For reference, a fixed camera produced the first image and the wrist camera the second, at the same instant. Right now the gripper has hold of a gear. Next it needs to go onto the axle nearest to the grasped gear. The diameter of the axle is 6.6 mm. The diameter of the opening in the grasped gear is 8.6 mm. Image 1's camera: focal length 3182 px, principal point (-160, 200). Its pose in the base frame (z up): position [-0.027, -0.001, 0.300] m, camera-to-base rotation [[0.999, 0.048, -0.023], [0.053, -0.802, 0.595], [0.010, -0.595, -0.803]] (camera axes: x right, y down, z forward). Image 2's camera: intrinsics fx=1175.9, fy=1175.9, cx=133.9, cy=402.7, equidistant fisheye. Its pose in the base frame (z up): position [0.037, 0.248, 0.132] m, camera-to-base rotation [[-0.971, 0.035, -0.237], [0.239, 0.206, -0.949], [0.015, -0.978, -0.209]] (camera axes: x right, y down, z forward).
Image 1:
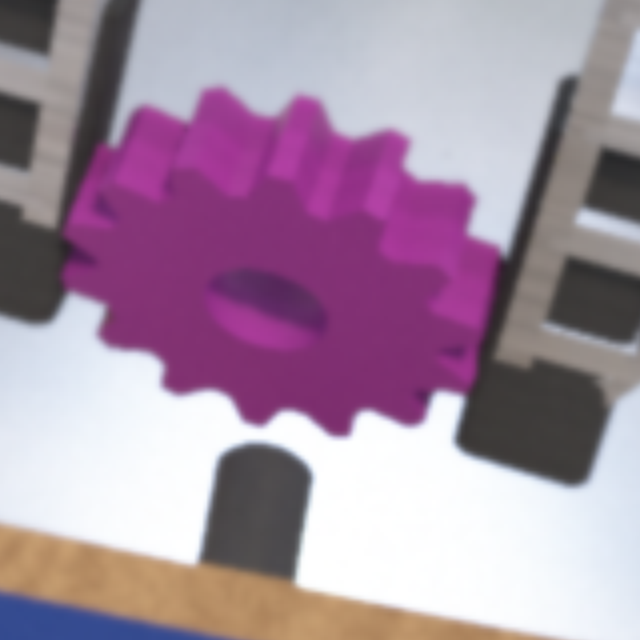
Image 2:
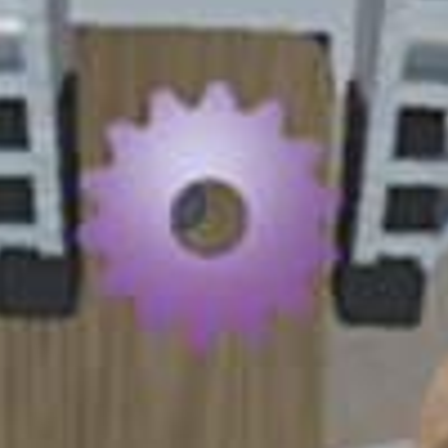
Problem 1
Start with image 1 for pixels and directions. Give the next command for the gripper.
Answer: Tilt the gear's tail end 7° left, pivoting on its leading end. Move the gear 1.9 mm right. Then slide it straight on.
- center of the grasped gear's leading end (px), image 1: (265, 309)
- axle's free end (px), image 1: (266, 463)
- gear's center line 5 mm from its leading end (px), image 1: (285, 252)
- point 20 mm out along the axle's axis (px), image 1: (310, 219)
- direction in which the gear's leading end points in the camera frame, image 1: [-0.34, 0.76, -0.56]
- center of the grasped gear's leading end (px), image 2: (208, 214)
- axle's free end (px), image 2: (181, 204)
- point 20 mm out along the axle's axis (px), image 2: (200, 212)
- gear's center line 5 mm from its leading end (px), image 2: (208, 216)
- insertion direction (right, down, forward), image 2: [-0.06, -0.21, 0.98]
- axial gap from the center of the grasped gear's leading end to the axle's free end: 12.3 mm
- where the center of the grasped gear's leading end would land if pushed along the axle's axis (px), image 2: (196, 209)
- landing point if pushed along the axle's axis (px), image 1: (236, 462)
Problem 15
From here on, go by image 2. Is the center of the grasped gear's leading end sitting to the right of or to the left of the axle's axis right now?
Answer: right
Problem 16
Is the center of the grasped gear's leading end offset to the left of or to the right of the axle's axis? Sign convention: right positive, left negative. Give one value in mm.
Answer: +1.8
